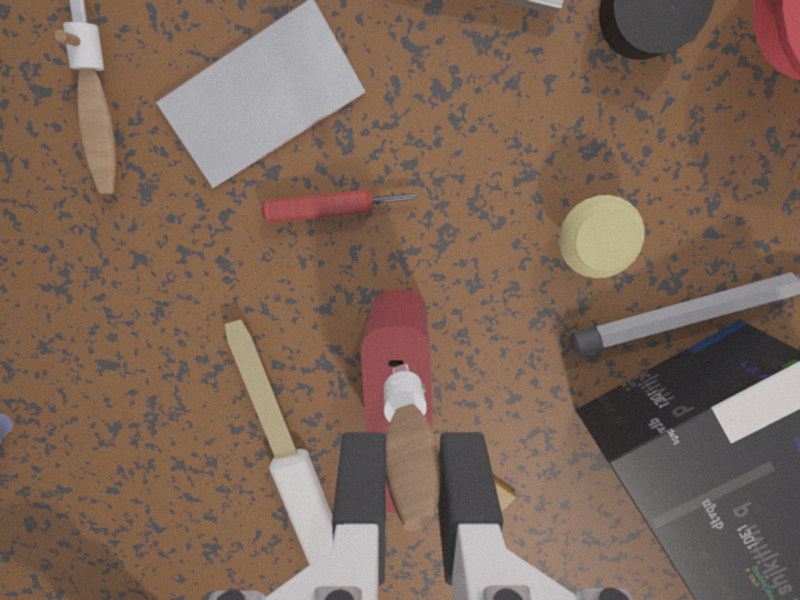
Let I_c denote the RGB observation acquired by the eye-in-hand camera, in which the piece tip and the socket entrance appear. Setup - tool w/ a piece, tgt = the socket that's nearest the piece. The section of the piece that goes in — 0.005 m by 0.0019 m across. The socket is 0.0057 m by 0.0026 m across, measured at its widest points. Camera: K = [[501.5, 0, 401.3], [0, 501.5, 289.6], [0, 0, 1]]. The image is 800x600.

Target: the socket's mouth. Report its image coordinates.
(396, 363)
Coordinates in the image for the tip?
(400, 368)
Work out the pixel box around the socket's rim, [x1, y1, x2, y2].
[387, 359, 404, 367]
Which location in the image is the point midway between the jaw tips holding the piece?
(412, 463)
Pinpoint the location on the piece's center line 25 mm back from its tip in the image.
(404, 400)
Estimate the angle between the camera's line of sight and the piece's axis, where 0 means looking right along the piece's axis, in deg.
20.7°
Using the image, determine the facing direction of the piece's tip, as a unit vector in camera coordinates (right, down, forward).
[-0.05, -0.20, 0.98]
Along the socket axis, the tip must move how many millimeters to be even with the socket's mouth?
11 mm
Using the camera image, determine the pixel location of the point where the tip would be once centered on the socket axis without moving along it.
(395, 378)
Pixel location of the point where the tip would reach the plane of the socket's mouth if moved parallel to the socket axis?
(401, 354)
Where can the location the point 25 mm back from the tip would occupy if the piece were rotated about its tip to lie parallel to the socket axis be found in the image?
(398, 406)
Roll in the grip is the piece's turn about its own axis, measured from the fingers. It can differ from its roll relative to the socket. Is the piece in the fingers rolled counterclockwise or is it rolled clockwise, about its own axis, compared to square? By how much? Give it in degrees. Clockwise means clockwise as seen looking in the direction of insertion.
Counterclockwise, 19.5°
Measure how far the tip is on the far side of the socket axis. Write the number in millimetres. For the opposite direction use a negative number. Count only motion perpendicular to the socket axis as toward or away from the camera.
-4
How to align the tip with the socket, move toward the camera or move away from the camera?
Away
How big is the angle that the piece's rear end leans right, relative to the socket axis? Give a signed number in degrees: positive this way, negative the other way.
3.3
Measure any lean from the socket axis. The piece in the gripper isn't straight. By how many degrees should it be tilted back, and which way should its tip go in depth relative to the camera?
4.3°, tip toward the camera
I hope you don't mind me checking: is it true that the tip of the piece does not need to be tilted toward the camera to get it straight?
No
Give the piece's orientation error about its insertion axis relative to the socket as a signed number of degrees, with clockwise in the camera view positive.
-16.5°
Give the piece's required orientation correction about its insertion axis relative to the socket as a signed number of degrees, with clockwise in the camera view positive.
16.5°
